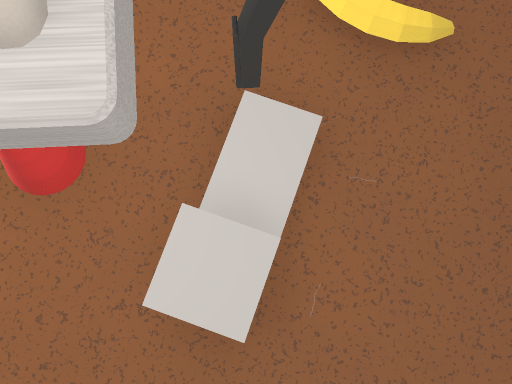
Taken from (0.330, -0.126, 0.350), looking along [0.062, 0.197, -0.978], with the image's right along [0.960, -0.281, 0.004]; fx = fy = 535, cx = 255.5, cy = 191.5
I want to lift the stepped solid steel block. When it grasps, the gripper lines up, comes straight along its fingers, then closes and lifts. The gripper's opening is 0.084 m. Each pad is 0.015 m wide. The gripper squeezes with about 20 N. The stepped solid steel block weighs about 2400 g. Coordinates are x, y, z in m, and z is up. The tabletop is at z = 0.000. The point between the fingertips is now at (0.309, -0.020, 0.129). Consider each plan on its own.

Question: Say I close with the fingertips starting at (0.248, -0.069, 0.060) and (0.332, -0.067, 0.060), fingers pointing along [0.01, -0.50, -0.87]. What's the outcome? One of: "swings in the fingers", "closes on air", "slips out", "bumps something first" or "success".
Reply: slips out

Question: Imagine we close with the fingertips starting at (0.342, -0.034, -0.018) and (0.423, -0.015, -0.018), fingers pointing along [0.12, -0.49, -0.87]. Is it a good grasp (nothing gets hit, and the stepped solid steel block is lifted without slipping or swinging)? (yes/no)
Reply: no

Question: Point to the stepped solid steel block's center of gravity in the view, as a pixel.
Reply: (228, 246)
